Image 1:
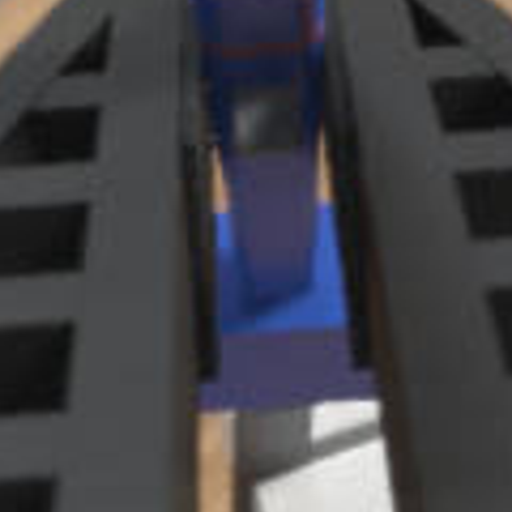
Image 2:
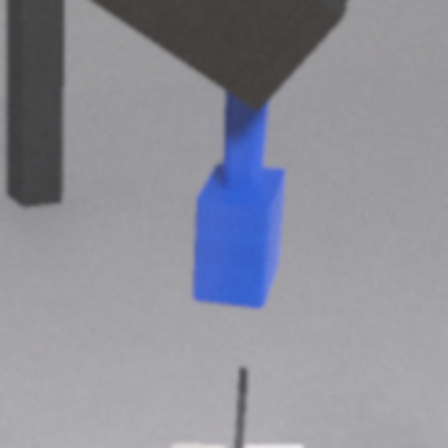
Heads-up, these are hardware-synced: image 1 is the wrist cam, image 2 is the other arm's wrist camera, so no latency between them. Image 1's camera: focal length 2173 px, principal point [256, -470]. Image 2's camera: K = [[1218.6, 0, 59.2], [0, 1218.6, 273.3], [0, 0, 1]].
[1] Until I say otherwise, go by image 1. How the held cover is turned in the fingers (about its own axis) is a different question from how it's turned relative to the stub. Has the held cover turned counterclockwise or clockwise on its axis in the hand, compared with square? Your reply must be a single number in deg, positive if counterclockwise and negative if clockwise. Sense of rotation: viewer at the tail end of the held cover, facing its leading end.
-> 0
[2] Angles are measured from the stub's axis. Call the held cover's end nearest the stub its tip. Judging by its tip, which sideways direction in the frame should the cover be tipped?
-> Left
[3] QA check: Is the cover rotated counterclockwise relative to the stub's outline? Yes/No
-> No
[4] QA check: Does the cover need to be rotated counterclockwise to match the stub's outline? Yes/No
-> Yes
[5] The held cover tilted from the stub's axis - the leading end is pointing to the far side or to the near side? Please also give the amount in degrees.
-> 1° to the far side
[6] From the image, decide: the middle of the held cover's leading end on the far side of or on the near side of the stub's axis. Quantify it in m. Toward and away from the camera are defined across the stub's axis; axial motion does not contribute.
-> 0.0013 m to the near side
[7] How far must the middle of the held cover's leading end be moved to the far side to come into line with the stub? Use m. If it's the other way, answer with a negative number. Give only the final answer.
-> +0.0013
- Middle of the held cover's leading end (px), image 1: [283, 348]
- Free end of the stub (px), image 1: [273, 407]
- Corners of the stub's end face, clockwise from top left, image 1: [232, 409], [312, 392], [315, 405], [235, 423]
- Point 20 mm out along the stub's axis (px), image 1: [281, 271]
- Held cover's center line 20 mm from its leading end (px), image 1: [272, 198]
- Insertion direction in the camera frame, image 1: [-0.02, 0.70, 0.71]
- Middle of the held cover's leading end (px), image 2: [236, 283]
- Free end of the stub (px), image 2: [243, 380]
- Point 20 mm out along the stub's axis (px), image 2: [253, 219]
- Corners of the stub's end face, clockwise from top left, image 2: [239, 367], [247, 367], [247, 393], [238, 393]
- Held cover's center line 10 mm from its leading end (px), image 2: [241, 196]
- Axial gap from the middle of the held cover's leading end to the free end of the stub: 0.0123 m
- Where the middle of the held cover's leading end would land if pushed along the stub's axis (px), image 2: [230, 379]
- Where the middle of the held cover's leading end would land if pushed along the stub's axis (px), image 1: [278, 428]
